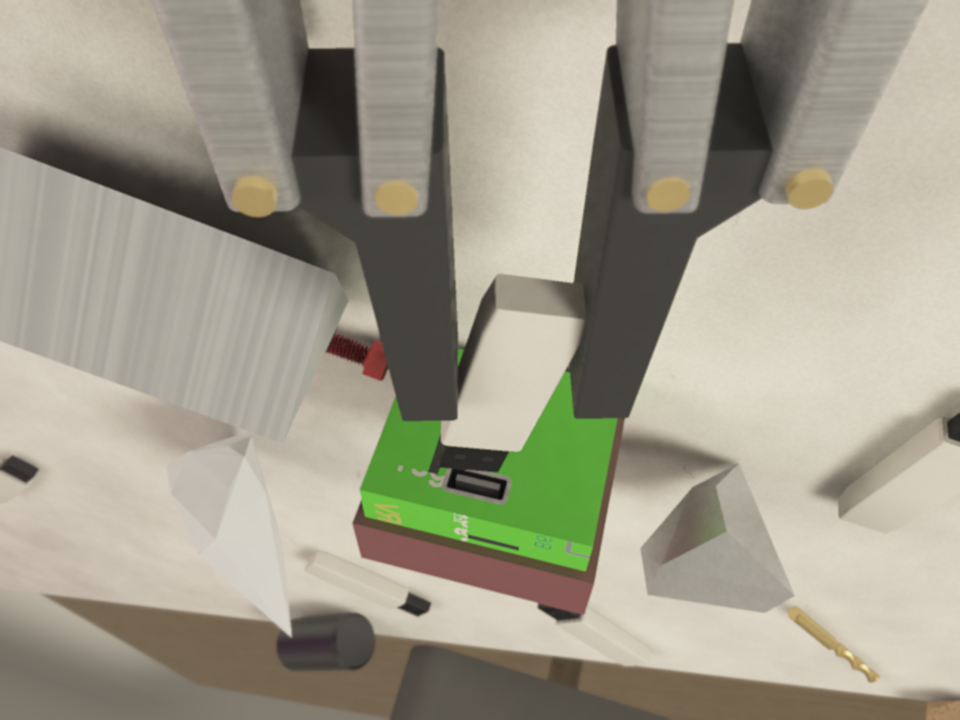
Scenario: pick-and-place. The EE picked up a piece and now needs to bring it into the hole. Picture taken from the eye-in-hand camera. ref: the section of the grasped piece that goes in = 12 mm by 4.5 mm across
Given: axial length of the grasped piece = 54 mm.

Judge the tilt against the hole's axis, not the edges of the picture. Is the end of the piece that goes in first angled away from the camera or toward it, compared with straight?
away

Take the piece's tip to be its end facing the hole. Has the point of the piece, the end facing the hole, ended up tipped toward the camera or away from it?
Away from it

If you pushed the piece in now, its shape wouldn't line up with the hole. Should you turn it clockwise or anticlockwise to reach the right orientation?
Turn it clockwise.

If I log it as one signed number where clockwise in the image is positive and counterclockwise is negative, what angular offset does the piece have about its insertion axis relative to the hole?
-15°

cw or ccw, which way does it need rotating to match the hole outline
cw

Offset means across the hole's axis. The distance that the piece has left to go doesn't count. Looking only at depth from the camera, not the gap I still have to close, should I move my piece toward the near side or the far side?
Toward the far side.

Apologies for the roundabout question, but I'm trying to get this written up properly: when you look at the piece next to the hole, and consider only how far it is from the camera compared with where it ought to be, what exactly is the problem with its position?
It's too close to the camera

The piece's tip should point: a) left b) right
b

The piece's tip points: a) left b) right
a

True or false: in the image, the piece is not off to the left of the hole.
False

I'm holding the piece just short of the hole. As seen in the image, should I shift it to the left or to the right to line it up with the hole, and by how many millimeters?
To the right, 1.8 mm
